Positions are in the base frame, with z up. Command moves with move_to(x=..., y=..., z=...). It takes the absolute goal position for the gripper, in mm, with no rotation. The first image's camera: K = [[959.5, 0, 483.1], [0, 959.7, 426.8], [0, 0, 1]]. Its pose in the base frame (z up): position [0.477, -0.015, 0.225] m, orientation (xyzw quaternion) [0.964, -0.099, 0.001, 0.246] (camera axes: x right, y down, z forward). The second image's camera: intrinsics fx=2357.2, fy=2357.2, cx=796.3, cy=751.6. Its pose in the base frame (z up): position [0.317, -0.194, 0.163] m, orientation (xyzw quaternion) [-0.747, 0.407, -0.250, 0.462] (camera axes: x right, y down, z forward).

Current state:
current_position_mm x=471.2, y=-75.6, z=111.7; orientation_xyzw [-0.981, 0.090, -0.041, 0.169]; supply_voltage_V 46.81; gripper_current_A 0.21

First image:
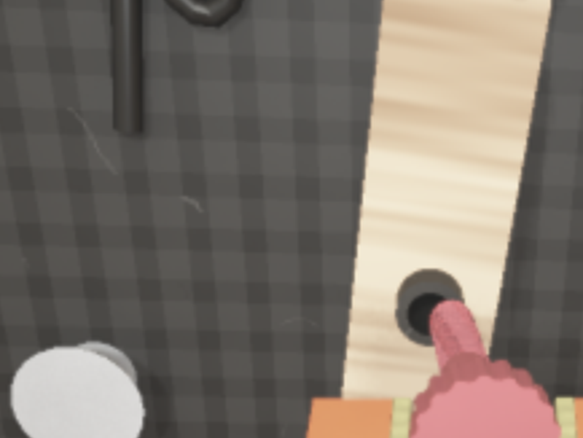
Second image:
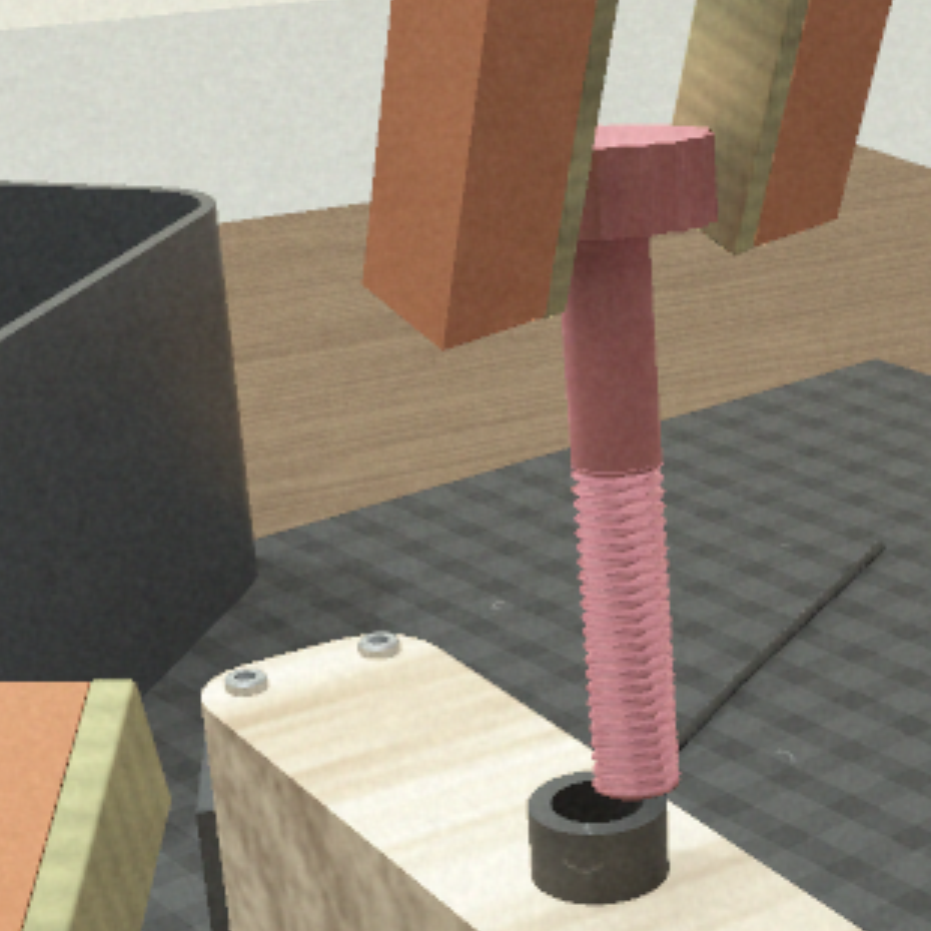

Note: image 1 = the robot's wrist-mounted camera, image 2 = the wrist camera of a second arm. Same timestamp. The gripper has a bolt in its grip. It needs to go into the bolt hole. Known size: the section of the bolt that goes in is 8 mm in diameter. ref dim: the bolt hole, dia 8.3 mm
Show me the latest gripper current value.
0.21 A

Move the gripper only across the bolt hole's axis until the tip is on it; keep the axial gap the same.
move_to(x=467.6, y=-73.8, z=111.7)
